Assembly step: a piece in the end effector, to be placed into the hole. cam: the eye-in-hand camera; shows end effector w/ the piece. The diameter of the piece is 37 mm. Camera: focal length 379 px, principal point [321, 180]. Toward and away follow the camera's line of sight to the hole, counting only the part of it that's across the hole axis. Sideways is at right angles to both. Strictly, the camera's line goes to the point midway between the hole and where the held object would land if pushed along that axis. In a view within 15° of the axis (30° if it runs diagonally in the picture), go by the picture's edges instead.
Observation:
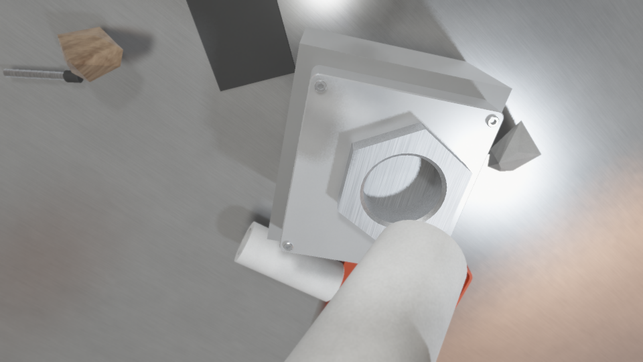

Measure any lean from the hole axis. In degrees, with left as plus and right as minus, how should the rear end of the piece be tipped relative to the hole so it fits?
-28°

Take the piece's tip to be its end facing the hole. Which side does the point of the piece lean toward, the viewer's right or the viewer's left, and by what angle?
The viewer's right, 28°

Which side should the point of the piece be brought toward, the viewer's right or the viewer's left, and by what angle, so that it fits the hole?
The viewer's left, 28°

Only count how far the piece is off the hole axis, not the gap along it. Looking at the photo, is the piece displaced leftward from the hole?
Yes

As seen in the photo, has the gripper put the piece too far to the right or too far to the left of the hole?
It has put it too far to the left.

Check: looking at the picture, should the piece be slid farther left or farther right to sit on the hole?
Farther right
